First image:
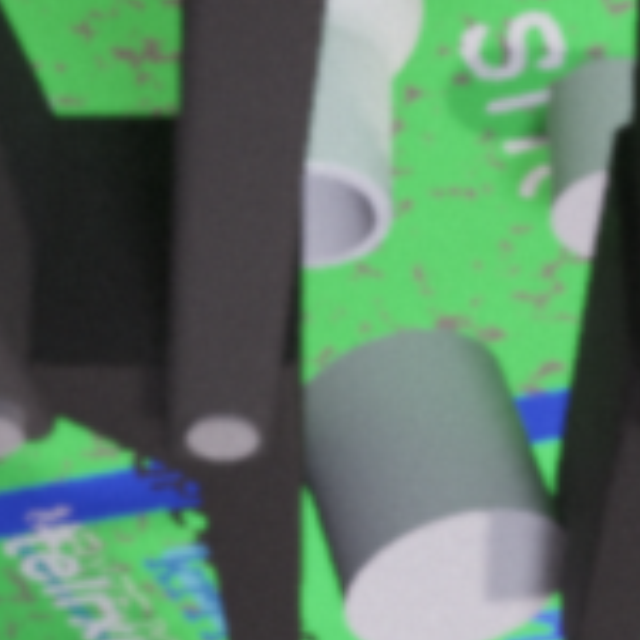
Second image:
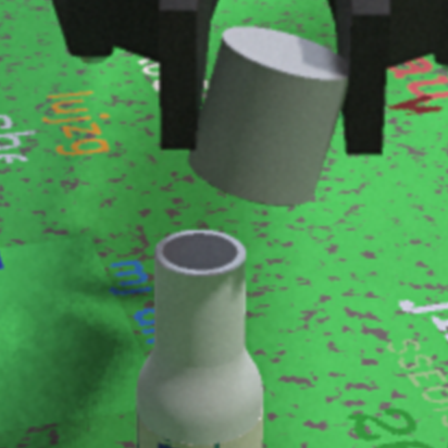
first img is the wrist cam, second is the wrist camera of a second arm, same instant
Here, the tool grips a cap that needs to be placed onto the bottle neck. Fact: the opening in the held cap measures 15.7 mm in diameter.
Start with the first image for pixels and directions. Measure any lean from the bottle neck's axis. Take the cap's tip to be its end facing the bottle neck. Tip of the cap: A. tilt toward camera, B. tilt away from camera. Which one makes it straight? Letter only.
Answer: A
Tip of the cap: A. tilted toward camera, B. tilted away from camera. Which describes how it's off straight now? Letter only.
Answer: B
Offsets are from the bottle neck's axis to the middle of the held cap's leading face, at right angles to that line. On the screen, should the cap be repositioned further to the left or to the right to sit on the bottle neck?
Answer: It should be repositioned further to the left.
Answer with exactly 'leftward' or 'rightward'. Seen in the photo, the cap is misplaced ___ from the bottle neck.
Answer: rightward
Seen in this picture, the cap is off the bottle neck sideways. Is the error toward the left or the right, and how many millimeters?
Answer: Toward the right, 7.5 mm
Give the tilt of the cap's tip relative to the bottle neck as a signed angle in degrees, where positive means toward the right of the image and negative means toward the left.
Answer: -15°
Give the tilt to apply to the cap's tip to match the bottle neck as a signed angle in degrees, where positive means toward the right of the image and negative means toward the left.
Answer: +15°
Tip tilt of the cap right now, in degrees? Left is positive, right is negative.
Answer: +15°
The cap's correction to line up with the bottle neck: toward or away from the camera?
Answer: Toward
